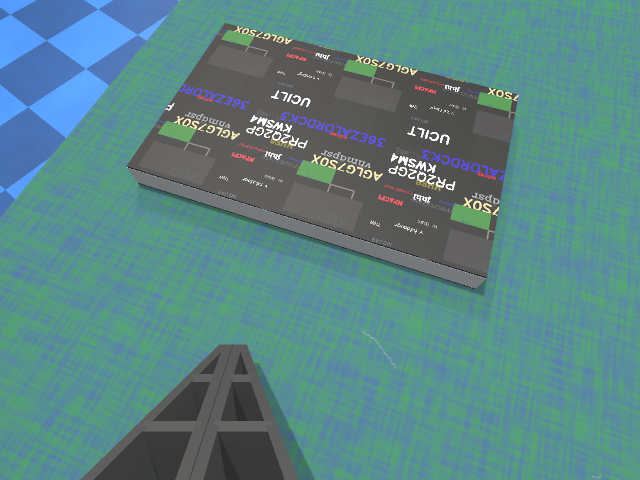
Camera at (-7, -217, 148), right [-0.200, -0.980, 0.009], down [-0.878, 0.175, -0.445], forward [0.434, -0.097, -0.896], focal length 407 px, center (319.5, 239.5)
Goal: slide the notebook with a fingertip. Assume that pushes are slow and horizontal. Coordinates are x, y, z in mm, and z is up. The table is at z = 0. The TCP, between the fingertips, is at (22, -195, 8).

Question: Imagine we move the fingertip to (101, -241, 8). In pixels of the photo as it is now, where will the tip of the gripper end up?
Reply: (323, 154)

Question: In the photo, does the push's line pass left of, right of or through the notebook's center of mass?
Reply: Through it

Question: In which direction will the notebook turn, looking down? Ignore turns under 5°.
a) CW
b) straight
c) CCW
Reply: b

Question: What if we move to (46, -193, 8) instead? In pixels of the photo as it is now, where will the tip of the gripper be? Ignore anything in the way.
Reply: (221, 295)

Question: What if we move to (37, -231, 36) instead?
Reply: (335, 267)

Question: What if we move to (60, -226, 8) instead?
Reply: (304, 245)
